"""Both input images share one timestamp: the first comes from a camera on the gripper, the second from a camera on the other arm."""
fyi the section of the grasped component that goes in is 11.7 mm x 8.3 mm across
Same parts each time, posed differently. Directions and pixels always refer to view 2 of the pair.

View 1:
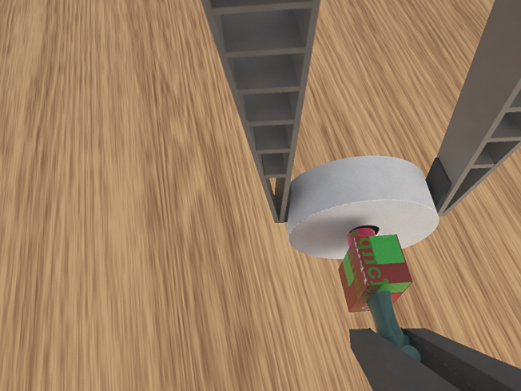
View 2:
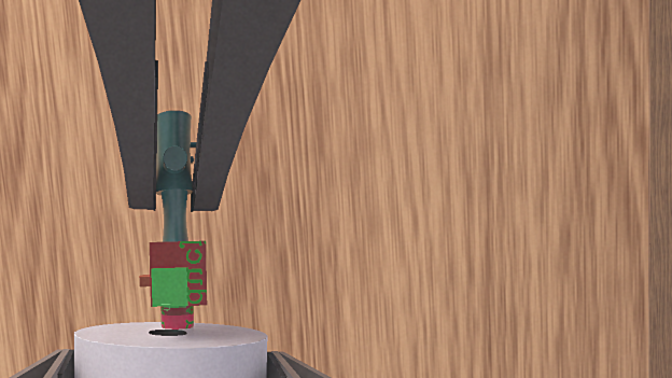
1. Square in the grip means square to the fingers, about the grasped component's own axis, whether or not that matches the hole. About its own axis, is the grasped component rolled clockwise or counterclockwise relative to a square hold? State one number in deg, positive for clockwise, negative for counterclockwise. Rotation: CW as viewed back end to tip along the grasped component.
0
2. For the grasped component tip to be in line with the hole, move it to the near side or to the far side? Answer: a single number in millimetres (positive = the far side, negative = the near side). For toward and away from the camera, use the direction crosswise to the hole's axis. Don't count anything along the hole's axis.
3.7
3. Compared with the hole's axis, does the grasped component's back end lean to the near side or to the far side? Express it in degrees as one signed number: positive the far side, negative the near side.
0
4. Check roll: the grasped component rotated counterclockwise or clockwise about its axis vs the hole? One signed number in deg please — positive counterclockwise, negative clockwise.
0
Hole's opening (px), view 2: (167, 332)
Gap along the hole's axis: 2.0 mm

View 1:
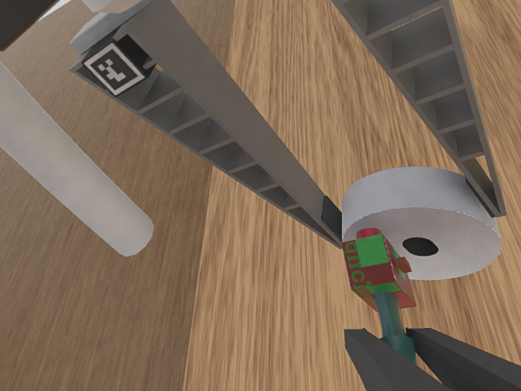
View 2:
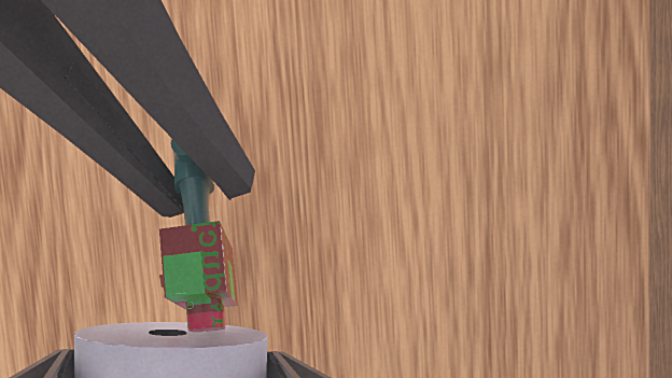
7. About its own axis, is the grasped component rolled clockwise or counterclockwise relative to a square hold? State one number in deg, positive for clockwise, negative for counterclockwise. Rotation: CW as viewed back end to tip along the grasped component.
-28
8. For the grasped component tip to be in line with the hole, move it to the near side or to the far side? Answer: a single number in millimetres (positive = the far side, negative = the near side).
18.1
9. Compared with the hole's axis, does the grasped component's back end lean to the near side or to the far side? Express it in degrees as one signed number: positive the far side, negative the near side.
12
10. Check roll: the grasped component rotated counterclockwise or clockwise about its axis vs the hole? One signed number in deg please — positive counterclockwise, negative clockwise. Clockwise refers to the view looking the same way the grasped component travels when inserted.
-12
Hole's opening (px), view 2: (167, 332)
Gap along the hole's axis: 3.1 mm
